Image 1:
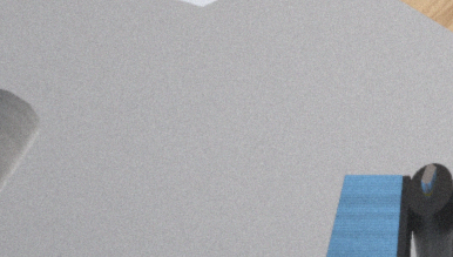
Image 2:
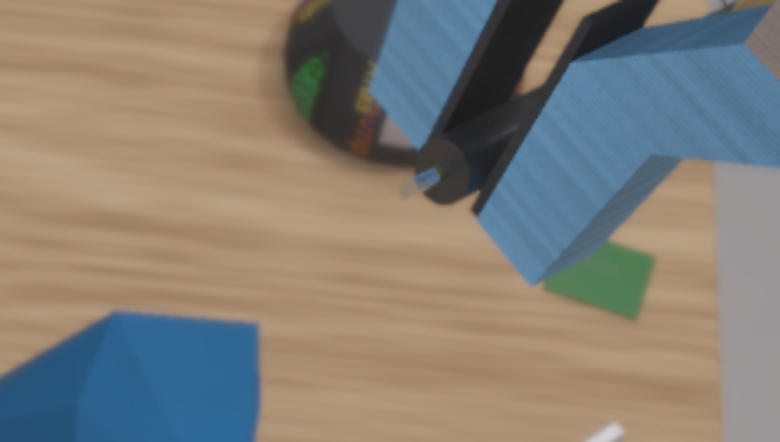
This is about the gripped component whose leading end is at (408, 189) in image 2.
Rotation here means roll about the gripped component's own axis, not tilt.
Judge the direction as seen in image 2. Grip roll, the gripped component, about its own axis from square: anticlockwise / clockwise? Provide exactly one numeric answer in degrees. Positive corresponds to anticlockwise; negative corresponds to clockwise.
-17
